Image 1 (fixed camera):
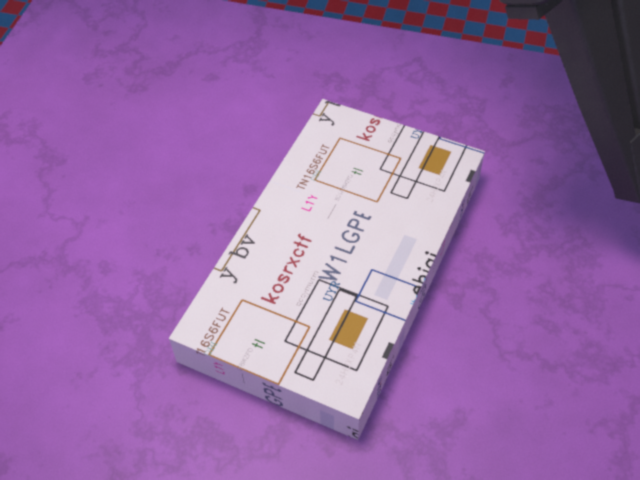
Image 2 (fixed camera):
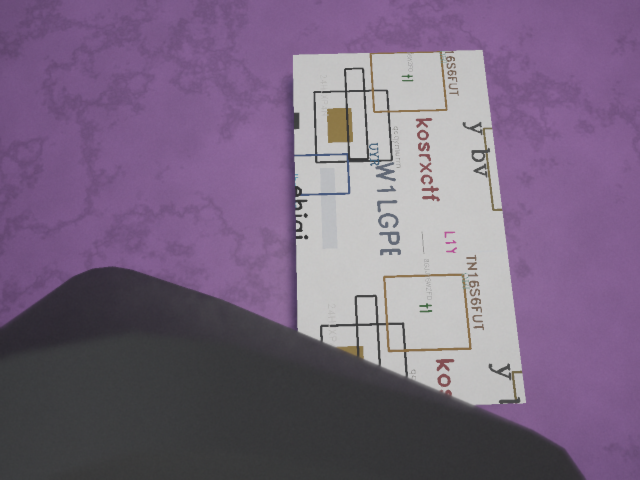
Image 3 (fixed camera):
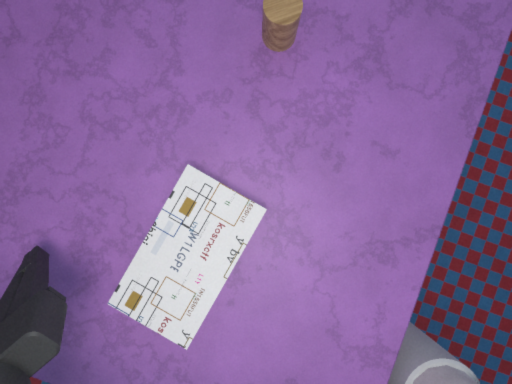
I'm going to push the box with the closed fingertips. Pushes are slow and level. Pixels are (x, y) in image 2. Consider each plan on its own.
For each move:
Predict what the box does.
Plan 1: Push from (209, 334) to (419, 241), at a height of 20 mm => It slides, and turns counterclockwise by about 20° (seen from above).
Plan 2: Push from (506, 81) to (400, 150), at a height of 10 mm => It slides, and turns counterclockwise by about 25° (seen from above).
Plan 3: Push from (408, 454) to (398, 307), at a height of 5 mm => It slides along with almost no turn.
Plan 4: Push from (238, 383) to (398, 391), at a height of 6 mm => It slides, and turns counterclockwise by about 30° (seen from above).
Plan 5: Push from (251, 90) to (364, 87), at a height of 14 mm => It slides, and turns clockwise by about 25° (seen from above).
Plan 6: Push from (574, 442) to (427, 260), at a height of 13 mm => It slides, and turns clockwise by about 20° (seen from above).
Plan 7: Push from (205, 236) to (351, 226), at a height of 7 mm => It slides along with almost no turn.
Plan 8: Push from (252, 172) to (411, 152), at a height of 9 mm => It slides, and turns clockwise by about 40° (seen from above).
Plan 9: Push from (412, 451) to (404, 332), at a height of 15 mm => It slides along with almost no turn.
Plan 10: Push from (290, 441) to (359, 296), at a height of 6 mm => It slides along with almost no turn.
